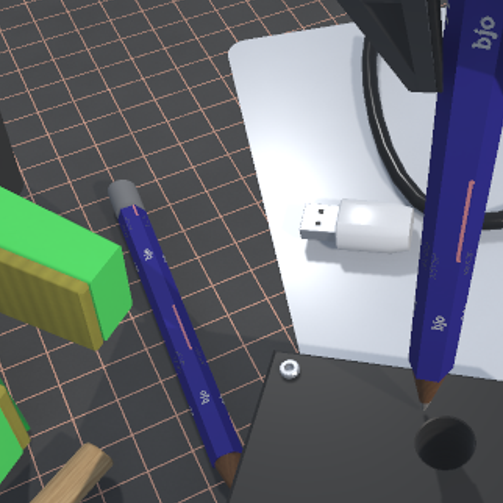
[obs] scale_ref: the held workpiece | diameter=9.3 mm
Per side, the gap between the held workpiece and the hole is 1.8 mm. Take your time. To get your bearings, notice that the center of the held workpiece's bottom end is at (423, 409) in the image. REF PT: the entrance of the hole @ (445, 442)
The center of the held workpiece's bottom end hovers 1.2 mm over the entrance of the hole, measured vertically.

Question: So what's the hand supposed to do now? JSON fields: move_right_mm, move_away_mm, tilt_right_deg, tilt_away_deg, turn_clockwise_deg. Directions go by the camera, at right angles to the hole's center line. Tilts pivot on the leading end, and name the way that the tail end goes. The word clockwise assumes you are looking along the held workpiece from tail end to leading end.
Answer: {"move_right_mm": 4.7, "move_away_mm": -7.8, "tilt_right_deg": -5, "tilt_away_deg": 0, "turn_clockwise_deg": 0}
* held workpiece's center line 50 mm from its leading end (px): (446, 265)
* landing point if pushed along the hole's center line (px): (423, 411)
